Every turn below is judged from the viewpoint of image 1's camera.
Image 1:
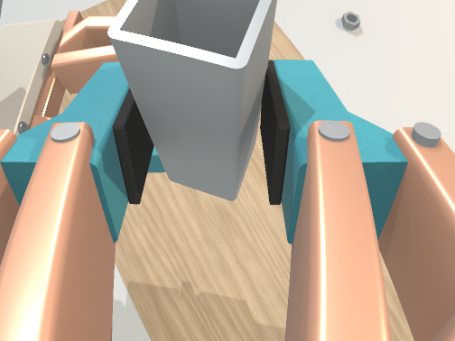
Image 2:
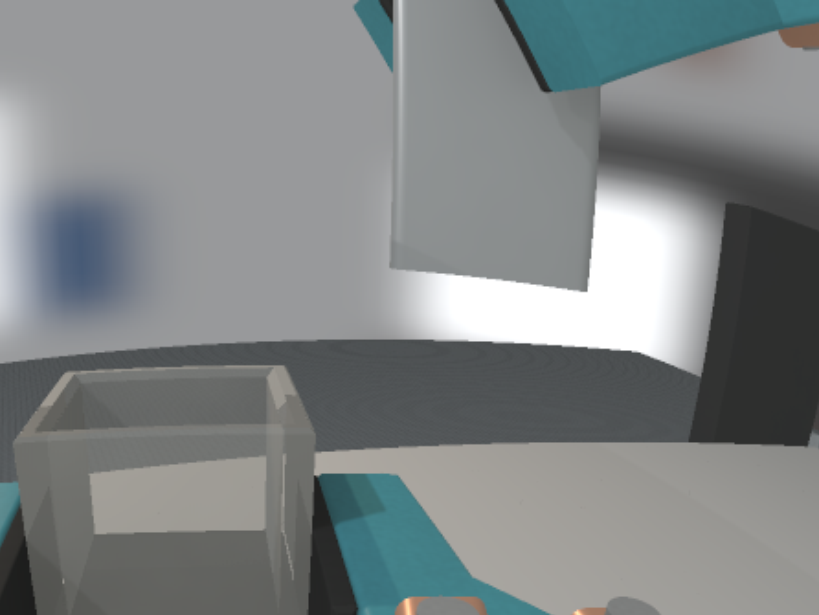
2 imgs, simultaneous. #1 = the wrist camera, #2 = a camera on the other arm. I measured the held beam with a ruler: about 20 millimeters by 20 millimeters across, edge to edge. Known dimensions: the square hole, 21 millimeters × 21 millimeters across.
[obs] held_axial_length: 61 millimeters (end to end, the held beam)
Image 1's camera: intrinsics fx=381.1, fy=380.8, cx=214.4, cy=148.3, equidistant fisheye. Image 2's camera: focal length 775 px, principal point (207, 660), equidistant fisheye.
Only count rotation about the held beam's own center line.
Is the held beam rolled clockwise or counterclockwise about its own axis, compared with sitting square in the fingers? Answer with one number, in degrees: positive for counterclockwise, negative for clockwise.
-19
